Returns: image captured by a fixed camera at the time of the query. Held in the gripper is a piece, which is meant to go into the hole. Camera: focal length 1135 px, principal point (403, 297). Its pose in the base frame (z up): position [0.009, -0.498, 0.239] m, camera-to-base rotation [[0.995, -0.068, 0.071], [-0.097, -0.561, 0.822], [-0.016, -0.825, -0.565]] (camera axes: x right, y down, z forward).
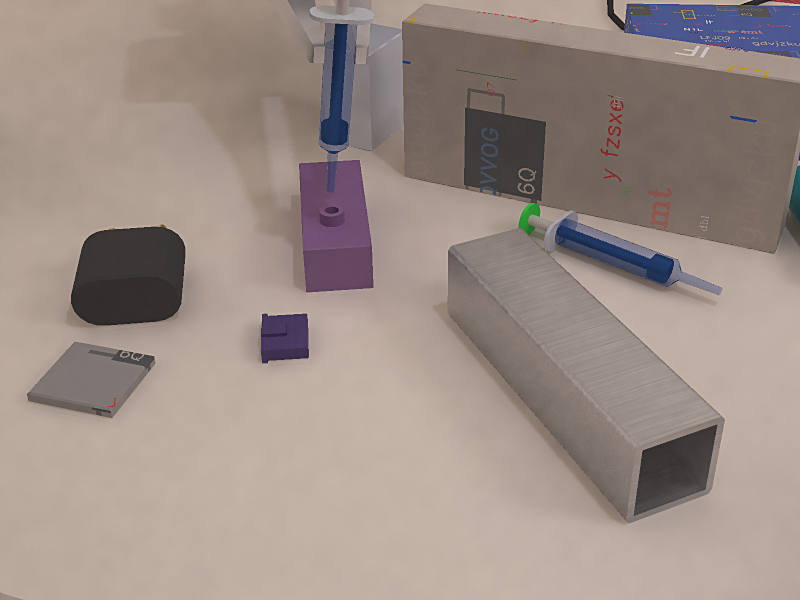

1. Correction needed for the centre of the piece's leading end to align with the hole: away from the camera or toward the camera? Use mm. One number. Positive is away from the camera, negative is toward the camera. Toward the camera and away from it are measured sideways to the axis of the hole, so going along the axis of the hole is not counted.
+1.1
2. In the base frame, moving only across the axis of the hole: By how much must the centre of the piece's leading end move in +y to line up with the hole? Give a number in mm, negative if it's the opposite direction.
+1.1
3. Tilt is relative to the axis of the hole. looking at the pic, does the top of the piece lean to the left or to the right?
right
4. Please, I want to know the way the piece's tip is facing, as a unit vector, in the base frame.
[-0.11, 0.02, -0.99]
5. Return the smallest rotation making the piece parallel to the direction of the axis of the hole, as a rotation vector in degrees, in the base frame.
[-1, -6, 0]
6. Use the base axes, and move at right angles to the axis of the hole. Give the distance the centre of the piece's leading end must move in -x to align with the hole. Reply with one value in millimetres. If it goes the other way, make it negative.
0.0
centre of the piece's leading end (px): (330, 190)
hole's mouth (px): (331, 210)
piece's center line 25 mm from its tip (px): (334, 130)
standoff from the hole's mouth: 9.1 mm
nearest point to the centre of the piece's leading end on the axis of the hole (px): (330, 189)
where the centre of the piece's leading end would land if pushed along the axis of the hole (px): (331, 211)
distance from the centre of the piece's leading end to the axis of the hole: 1.1 mm
